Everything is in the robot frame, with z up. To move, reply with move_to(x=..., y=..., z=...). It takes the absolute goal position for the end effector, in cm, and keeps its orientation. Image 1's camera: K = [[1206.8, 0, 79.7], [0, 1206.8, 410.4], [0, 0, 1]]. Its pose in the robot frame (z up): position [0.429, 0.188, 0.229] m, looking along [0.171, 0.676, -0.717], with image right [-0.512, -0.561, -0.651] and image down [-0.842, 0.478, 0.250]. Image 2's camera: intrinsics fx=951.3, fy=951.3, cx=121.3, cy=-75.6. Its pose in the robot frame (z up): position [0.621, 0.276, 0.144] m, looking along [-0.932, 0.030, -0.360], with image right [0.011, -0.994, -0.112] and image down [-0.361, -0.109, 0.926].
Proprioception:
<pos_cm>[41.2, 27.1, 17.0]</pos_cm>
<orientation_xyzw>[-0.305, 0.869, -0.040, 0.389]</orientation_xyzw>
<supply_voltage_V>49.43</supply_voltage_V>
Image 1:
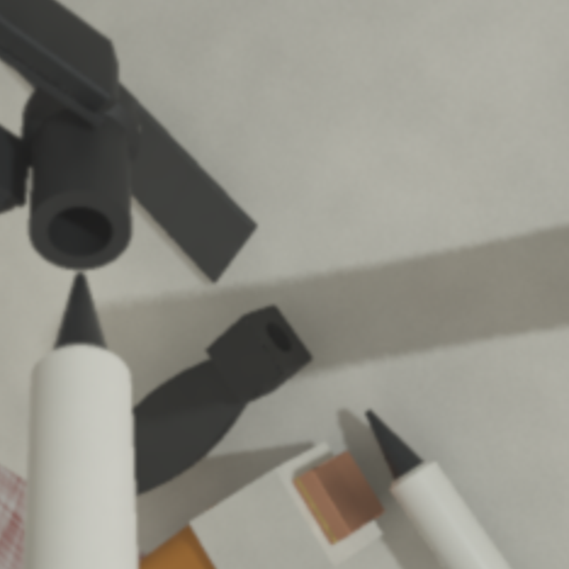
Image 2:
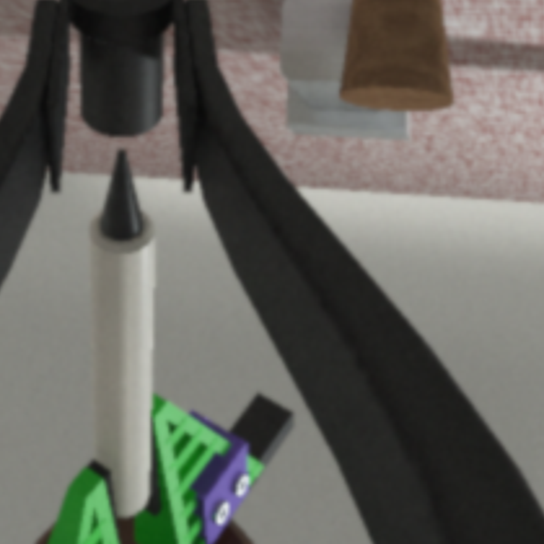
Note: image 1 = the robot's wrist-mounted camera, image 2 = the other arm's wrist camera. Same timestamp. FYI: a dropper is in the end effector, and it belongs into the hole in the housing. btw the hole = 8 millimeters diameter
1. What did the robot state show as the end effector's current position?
[41.2, 27.1, 17.0]
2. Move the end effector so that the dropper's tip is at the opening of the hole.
move_to(x=41.8, y=27.2, z=16.5)
